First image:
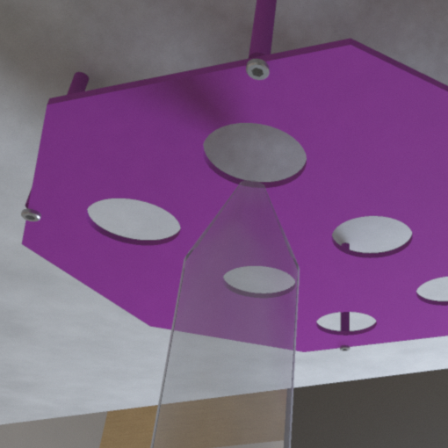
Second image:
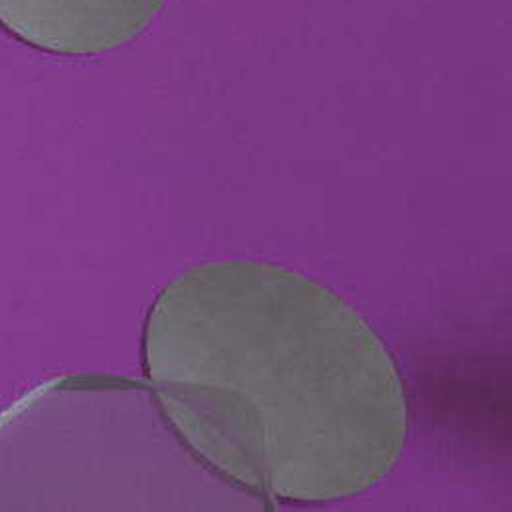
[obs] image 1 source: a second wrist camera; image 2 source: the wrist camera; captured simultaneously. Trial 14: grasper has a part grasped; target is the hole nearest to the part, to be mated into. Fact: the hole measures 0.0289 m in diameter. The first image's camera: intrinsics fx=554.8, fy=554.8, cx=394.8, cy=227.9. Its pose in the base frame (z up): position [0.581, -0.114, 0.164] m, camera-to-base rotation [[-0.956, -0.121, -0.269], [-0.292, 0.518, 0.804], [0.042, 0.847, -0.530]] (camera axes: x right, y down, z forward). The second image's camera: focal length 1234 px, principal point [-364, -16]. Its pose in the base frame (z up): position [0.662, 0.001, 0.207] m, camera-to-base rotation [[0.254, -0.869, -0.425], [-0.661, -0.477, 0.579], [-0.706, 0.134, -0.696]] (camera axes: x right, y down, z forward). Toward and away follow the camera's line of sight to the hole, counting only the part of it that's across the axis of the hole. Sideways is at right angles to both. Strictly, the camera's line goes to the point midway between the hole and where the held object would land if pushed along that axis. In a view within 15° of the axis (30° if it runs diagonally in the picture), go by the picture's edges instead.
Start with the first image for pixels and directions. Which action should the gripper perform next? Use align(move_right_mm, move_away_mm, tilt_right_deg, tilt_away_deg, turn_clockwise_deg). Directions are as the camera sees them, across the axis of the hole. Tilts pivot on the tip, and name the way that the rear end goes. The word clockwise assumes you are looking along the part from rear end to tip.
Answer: align(0.0, -0.1, 0, 0, 0)
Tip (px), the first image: [252, 187]
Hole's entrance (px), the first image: [255, 157]
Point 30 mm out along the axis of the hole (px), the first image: [244, 249]
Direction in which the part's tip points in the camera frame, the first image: [-0.05, -0.85, 0.53]
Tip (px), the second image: [228, 417]
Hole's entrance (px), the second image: [262, 383]
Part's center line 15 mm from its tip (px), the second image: [174, 473]
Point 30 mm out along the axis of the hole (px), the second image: [156, 492]
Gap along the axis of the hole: 10.4 mm
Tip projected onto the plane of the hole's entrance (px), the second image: [262, 383]
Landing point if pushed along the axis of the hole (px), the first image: [255, 158]
